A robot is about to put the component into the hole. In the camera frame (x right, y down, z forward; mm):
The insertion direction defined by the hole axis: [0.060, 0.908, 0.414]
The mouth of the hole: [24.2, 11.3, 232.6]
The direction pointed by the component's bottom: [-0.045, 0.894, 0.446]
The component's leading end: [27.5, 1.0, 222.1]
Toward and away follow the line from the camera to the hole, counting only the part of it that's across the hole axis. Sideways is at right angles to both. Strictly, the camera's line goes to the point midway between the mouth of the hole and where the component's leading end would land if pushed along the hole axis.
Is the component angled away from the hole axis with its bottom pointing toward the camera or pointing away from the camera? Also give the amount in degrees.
away, 1°

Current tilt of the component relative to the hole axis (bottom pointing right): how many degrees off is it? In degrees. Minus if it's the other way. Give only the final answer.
-6

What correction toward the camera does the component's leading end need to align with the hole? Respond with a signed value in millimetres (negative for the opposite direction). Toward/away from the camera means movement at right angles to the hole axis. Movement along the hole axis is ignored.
-4.9

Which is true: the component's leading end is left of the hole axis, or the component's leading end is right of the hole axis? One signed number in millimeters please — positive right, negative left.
4.6
